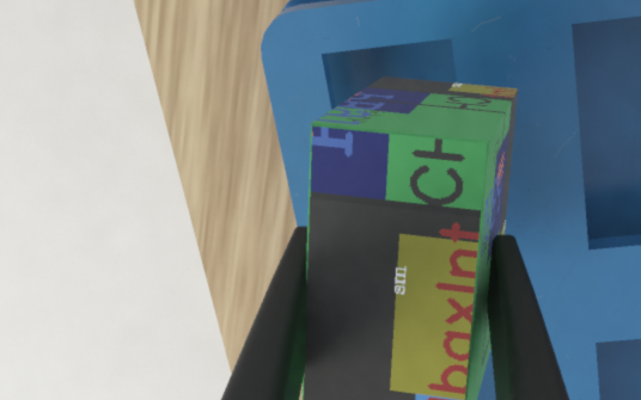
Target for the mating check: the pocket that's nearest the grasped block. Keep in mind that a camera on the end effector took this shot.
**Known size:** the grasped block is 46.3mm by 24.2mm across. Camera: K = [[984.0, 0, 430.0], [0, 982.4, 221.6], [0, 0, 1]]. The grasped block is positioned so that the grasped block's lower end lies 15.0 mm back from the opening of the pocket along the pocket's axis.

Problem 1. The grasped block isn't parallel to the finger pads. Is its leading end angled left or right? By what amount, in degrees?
10° right
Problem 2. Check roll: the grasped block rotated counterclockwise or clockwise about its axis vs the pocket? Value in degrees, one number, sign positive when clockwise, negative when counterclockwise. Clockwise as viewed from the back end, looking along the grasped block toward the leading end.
11
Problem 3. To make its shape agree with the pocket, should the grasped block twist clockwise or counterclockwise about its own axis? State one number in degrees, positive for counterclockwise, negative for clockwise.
11
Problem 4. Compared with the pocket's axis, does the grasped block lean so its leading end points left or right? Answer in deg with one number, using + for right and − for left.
8
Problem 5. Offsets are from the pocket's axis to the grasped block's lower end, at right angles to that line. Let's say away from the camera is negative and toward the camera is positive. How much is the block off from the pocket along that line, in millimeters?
-1.6 mm
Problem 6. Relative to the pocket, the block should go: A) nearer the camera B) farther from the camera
A
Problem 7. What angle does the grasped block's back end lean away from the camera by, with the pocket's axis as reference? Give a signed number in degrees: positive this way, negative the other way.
-8
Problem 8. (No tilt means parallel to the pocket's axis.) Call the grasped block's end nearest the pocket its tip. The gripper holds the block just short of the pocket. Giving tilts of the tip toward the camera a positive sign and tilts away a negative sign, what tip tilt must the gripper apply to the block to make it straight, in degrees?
+8°
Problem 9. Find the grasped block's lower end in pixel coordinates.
[441, 206]
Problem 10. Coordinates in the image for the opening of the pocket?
[403, 161]
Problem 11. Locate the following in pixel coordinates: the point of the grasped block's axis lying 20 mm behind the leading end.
[422, 238]
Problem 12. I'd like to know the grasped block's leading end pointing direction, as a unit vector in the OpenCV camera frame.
[0.16, -0.28, 0.95]
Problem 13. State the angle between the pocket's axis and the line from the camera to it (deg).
22
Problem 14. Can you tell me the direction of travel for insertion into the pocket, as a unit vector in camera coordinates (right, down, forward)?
[0.05, -0.43, 0.90]
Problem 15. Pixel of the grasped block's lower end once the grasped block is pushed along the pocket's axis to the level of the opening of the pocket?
[444, 175]
